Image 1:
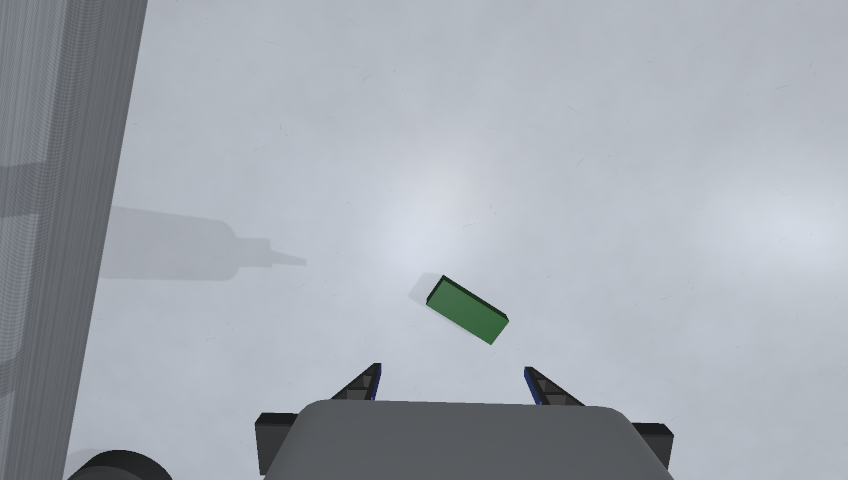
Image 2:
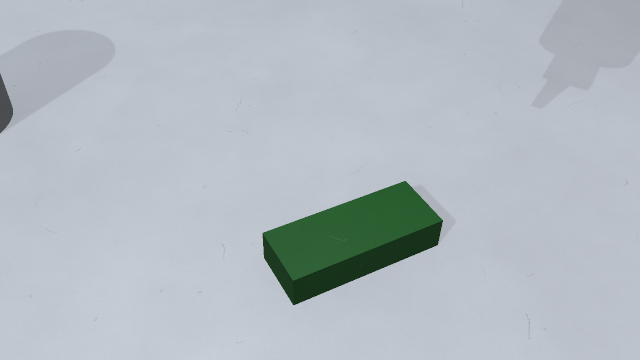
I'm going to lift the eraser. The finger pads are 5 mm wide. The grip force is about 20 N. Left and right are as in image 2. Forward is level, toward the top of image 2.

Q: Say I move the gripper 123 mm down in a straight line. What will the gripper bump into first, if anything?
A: The table
